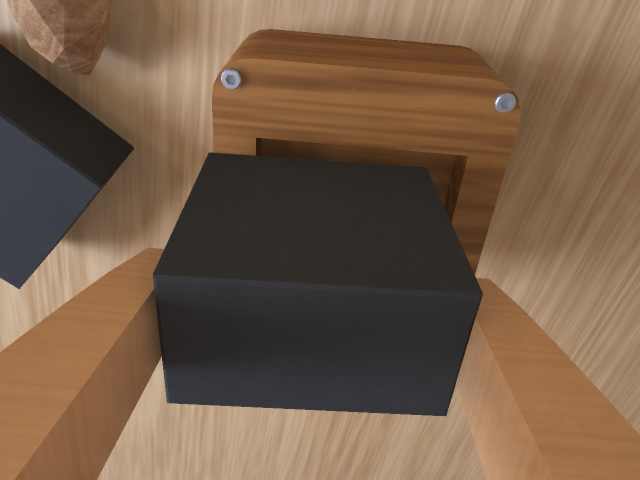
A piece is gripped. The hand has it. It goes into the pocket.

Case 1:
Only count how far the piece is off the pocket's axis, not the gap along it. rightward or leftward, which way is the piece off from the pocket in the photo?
leftward
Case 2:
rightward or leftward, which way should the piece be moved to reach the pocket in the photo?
rightward
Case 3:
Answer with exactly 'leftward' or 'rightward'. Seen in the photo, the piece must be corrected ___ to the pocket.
rightward
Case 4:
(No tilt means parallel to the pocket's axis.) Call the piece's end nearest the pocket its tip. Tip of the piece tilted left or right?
Left
